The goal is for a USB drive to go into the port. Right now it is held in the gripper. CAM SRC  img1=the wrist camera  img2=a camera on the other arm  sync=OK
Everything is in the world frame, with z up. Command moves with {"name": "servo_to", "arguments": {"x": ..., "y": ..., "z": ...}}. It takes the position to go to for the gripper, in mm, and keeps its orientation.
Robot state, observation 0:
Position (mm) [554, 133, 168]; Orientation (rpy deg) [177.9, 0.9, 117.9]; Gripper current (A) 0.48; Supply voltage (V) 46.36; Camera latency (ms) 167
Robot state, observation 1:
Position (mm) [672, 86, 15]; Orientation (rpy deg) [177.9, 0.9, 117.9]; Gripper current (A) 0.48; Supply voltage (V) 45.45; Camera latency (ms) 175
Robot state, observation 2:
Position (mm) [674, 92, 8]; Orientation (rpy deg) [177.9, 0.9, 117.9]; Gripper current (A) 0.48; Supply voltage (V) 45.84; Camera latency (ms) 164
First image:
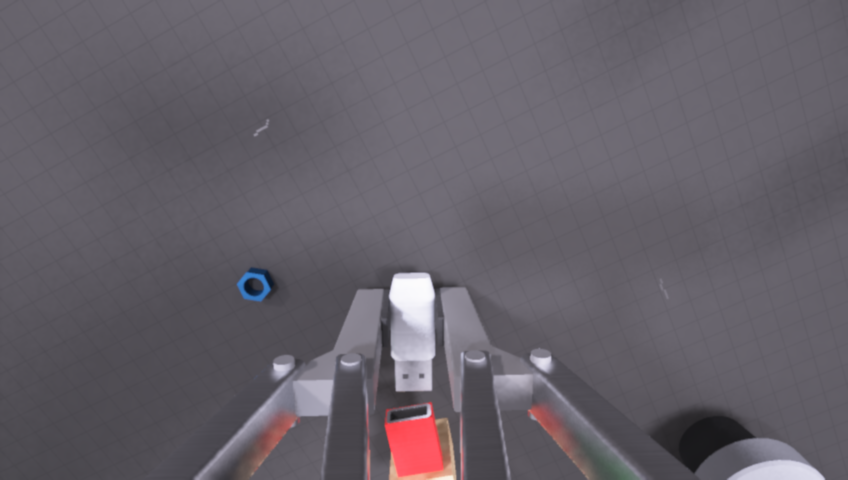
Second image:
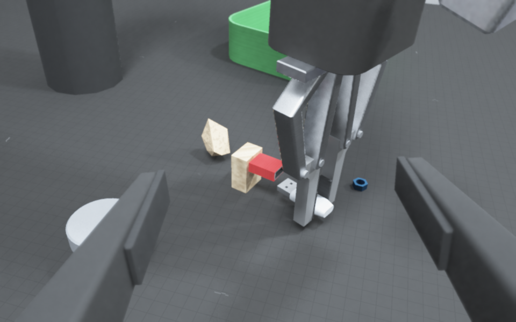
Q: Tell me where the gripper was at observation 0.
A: [554, 133, 168]

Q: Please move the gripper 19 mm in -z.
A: {"name": "servo_to", "arguments": {"x": 674, "y": 92, "z": -11}}

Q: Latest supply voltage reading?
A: 45.84 V
